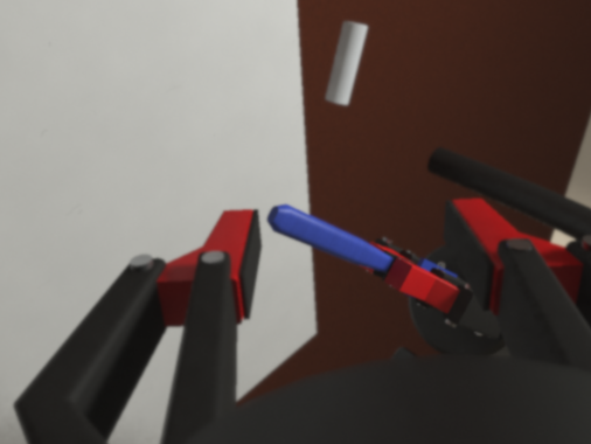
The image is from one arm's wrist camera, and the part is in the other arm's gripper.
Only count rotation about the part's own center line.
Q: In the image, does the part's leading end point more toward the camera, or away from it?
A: toward
